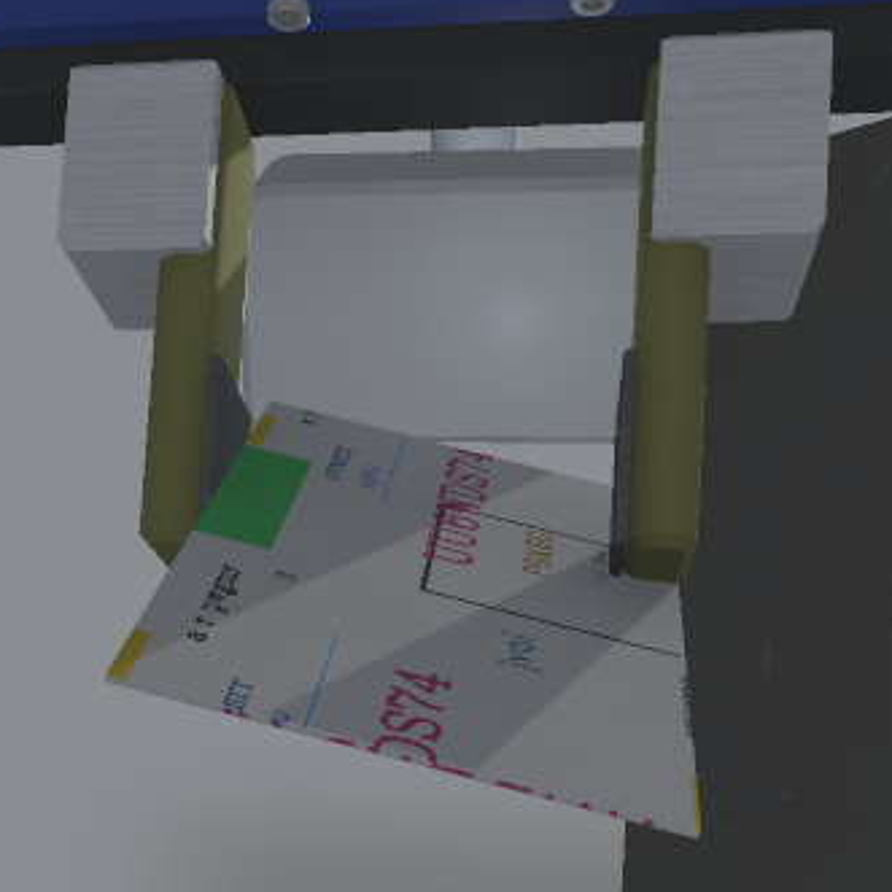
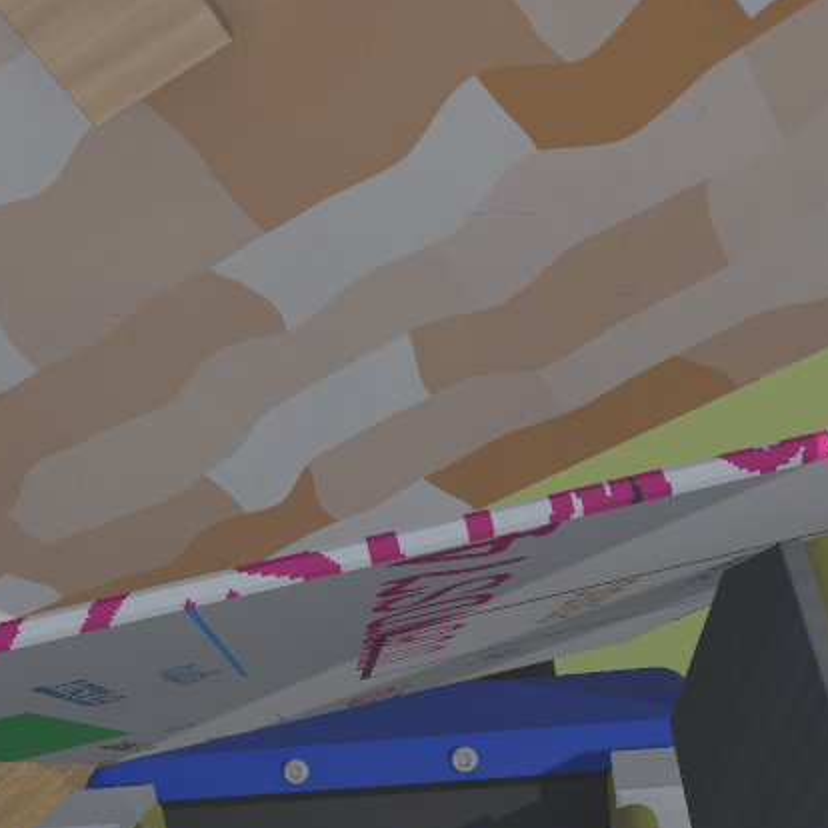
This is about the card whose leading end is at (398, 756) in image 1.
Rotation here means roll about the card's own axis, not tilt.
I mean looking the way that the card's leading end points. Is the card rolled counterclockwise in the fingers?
Yes
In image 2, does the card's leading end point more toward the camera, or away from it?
Away
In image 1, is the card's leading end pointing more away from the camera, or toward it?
Toward
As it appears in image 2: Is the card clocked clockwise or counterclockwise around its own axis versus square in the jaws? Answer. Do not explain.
Counterclockwise
